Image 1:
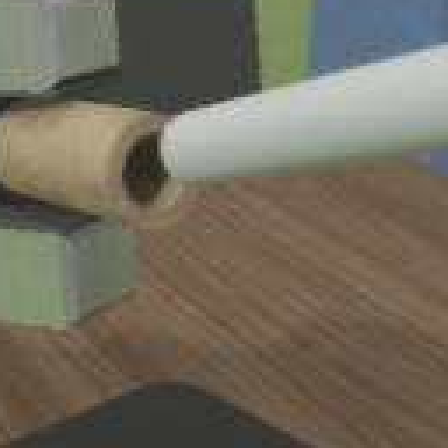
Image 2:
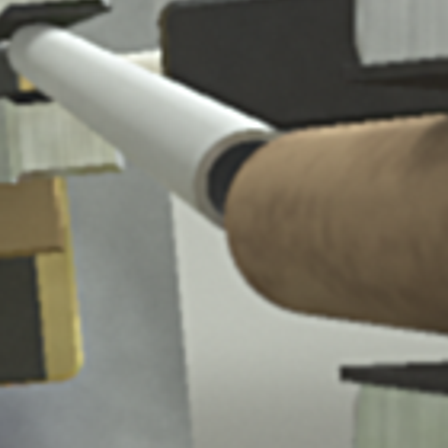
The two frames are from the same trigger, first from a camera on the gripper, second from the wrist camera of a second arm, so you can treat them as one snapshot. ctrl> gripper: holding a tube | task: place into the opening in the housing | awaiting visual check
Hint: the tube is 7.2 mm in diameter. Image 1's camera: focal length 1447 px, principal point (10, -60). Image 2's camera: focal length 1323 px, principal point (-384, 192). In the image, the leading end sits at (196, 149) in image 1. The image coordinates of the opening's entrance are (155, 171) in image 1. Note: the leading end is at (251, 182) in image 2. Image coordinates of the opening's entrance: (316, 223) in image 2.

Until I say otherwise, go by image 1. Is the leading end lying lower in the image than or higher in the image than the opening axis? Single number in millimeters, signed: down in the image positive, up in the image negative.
-2.9

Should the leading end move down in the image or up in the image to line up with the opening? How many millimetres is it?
down, 2.9 mm

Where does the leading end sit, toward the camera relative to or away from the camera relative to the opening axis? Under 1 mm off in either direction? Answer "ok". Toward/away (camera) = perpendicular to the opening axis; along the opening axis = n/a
ok

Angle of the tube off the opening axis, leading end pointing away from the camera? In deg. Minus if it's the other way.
13.3

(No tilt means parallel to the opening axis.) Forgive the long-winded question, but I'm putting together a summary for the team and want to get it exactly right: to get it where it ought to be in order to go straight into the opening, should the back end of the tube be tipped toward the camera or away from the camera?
Away
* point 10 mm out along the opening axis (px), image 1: (217, 184)
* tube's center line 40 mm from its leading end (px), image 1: (434, 101)
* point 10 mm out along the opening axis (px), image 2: (236, 221)
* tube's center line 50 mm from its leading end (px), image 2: (95, 87)
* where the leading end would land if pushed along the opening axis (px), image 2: (293, 180)
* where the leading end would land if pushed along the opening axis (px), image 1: (165, 143)

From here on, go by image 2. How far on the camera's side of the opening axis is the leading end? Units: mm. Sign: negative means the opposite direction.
1.4

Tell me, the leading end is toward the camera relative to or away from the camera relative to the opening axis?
toward
